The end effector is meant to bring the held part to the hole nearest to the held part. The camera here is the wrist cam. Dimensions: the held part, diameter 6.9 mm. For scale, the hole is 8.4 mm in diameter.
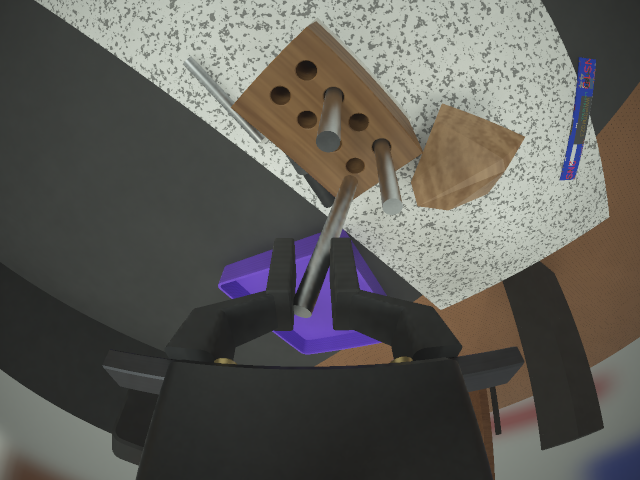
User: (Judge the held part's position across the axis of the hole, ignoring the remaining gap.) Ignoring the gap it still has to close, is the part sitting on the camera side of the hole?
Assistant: No
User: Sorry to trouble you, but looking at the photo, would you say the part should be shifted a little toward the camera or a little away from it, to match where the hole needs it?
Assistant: toward
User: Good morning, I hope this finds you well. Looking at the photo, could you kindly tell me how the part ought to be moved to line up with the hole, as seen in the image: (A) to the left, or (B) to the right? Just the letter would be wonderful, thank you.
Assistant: B
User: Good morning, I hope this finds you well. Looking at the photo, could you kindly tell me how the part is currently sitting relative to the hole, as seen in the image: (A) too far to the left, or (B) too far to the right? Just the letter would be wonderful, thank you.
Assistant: A
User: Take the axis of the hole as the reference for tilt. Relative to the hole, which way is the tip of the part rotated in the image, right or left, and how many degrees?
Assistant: Right, 12.1 degrees
